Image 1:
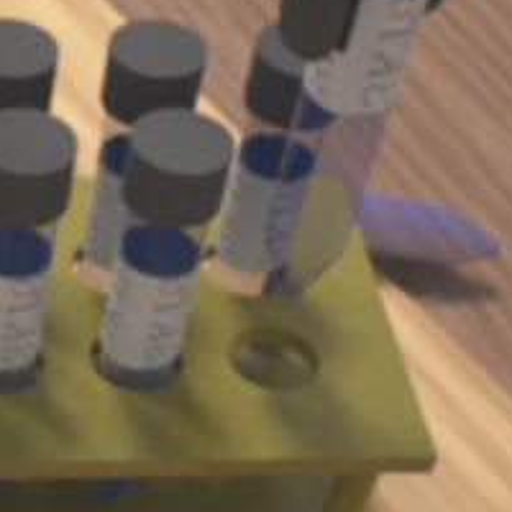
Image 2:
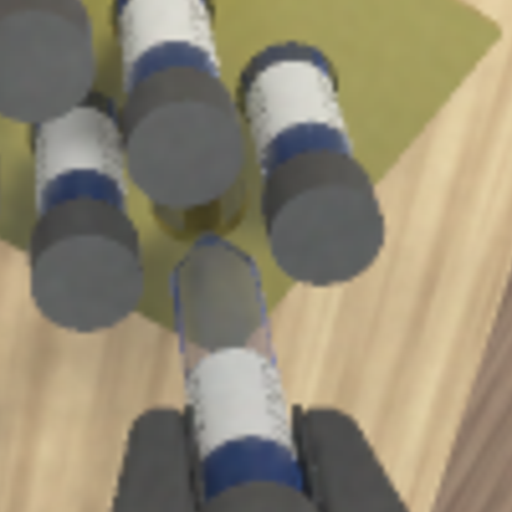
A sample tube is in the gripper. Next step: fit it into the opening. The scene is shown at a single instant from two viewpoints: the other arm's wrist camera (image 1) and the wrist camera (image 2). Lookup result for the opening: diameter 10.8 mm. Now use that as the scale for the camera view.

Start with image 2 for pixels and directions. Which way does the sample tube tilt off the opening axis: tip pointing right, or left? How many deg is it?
0 deg
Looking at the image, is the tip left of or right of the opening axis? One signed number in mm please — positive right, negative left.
0
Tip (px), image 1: [288, 292]
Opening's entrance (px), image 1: [273, 358]
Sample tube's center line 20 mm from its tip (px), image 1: [332, 146]
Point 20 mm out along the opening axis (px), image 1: [313, 223]
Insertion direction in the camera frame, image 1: [-0.04, 0.65, 0.76]
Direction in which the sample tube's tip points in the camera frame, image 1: [-0.04, 0.65, 0.76]
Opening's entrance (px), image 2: [199, 202]
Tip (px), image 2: [208, 241]
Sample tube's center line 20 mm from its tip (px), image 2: [226, 346]
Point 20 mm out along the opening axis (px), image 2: [215, 299]
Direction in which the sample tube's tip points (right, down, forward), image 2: [0.00, -0.58, 0.82]
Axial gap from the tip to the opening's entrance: 10 mm
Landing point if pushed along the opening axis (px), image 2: [200, 197]
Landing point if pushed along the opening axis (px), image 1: [270, 354]
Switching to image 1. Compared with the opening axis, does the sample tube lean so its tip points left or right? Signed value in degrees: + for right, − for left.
0
